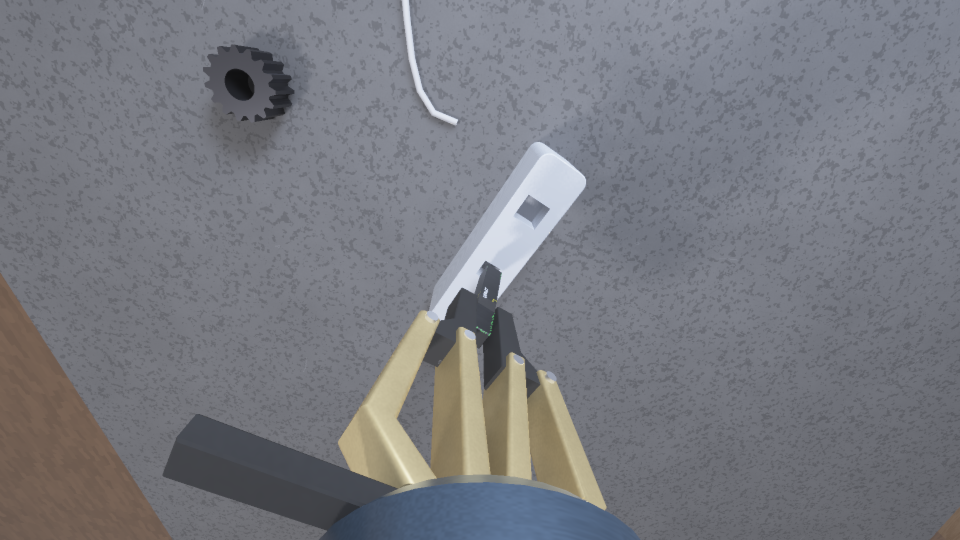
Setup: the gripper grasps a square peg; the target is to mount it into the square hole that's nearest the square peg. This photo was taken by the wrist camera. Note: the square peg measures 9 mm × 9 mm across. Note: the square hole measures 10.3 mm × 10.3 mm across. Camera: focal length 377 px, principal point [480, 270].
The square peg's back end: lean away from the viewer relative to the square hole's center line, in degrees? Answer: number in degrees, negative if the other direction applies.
-1
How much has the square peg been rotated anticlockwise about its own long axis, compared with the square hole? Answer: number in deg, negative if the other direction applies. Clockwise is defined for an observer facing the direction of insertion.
+1
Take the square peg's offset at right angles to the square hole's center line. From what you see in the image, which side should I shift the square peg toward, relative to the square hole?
The left
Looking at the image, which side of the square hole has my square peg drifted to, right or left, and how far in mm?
Right, 1.5 mm
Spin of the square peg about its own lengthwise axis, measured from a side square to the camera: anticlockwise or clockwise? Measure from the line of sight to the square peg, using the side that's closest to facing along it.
Clockwise
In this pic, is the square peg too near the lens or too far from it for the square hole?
Too near
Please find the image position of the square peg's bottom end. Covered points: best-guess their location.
[490, 273]
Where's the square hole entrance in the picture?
[488, 271]
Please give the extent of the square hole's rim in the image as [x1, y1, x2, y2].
[475, 260, 500, 282]
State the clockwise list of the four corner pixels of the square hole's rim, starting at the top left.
[485, 260], [500, 269], [490, 282], [475, 273]
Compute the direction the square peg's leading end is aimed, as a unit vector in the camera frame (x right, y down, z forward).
[0.13, -0.43, 0.89]
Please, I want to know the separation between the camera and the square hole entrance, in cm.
21.9 cm
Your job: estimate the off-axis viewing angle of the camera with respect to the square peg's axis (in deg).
27°
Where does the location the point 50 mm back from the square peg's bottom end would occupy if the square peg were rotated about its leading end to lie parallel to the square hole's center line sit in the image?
[493, 326]
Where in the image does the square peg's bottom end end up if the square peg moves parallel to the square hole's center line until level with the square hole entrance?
[490, 266]
